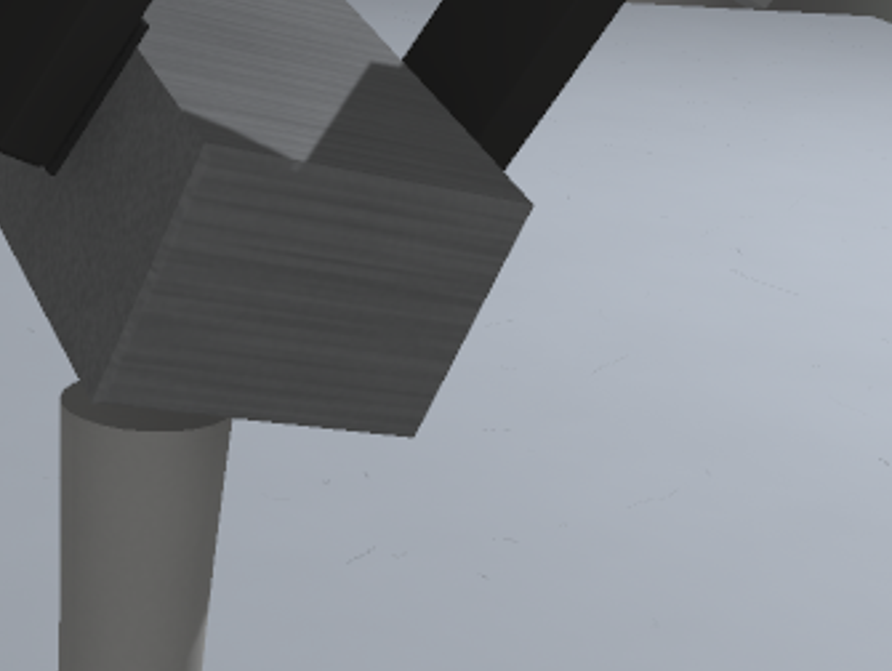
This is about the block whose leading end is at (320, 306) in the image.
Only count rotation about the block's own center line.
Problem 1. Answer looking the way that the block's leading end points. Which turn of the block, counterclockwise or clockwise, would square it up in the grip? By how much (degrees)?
11° counterclockwise

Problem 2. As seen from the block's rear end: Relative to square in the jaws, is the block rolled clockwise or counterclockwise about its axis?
Clockwise
